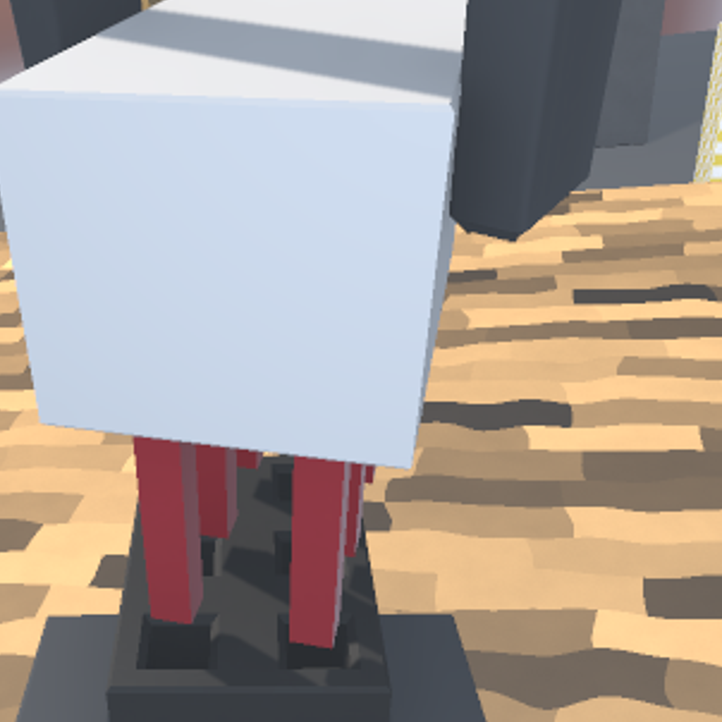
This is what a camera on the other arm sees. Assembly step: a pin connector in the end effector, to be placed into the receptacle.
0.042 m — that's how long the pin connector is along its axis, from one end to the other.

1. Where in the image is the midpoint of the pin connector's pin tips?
(275, 533)

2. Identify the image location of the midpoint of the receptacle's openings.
(248, 552)

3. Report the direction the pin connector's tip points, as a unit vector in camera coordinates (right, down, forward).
[0.03, 0.79, 0.62]

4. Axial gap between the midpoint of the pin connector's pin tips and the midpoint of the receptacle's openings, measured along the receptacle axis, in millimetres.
2.5 mm

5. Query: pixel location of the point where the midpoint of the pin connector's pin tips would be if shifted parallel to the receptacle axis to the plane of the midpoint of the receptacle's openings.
(275, 553)

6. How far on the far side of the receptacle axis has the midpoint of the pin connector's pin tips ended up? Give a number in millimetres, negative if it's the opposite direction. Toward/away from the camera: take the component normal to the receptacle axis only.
-0.1

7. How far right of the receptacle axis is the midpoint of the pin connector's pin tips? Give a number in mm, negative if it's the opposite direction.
2.6

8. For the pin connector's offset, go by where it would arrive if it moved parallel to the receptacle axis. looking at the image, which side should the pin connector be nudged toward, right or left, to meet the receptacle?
left

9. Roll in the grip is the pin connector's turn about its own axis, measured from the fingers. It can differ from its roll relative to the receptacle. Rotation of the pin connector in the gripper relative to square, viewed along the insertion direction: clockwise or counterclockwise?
Counterclockwise

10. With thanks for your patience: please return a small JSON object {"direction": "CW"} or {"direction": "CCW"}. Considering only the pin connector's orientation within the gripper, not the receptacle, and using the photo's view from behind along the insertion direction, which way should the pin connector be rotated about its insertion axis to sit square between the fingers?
{"direction": "CW"}

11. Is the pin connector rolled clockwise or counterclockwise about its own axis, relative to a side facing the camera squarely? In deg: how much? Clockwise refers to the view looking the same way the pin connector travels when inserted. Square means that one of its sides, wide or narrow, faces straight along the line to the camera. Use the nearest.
clockwise, 12°

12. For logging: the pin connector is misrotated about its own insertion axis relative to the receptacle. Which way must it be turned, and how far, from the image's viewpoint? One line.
counterclockwise 14 degrees

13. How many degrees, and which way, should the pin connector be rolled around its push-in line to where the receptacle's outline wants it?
14° counterclockwise.

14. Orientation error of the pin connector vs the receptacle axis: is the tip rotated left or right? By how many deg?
0°

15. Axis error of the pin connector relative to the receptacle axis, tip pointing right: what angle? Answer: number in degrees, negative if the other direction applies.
0
